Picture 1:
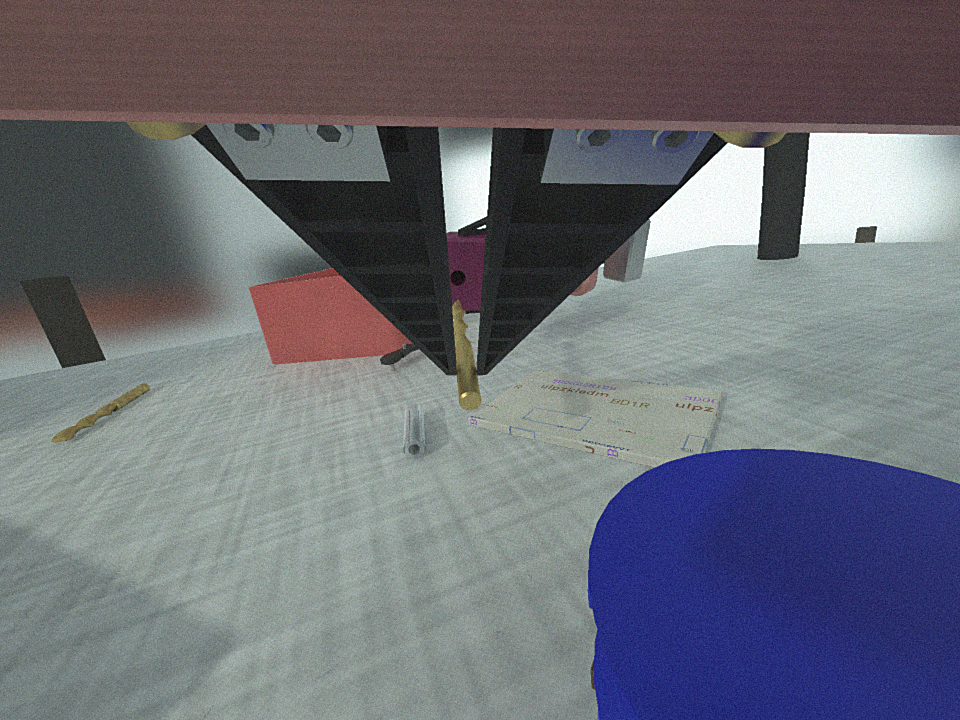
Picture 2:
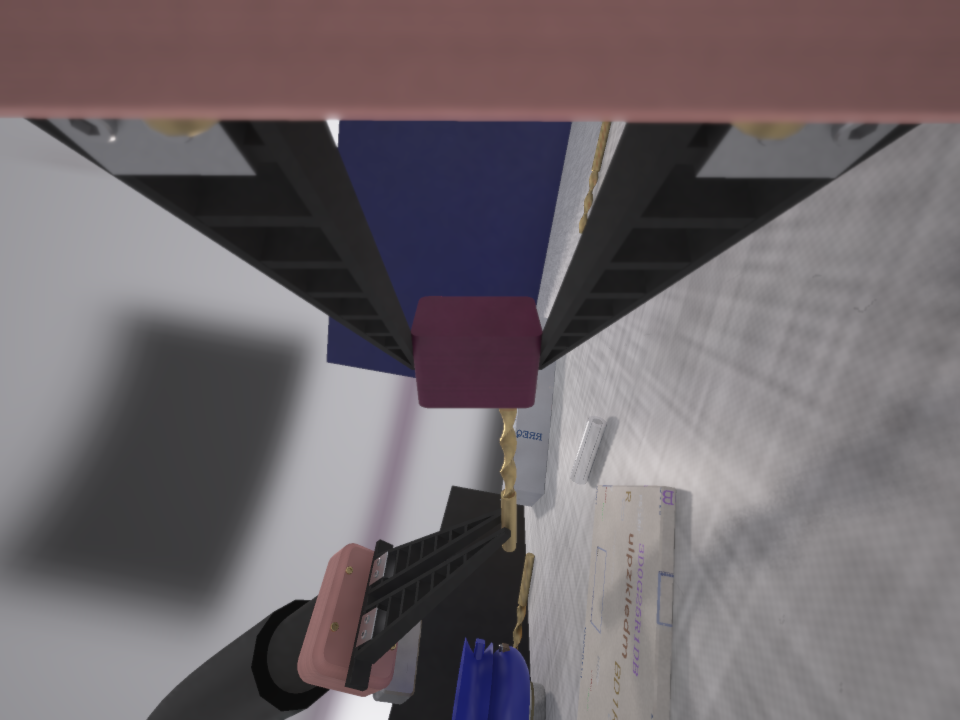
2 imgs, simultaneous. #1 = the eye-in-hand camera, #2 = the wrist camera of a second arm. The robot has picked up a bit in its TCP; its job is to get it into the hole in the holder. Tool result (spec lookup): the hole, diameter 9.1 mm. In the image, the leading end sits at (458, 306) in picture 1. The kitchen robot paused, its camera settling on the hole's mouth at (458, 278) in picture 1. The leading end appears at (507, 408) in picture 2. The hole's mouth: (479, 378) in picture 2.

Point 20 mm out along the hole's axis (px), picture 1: (457, 286)
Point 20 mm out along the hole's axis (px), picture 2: (479, 415)
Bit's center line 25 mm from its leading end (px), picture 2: (508, 451)
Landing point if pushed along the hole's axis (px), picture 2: (509, 378)
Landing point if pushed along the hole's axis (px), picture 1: (458, 298)

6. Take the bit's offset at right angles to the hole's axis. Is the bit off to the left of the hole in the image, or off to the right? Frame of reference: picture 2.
It's off to the right.

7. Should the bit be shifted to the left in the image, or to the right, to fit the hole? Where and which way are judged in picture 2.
It should be shifted to the left.

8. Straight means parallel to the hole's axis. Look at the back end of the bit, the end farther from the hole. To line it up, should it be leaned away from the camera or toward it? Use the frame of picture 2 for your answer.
Away

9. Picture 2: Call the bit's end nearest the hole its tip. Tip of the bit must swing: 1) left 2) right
2

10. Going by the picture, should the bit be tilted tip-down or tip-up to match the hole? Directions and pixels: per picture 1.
tip-down

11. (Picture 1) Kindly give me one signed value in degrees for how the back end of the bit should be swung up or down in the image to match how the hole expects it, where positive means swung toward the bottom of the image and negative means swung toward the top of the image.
-3°
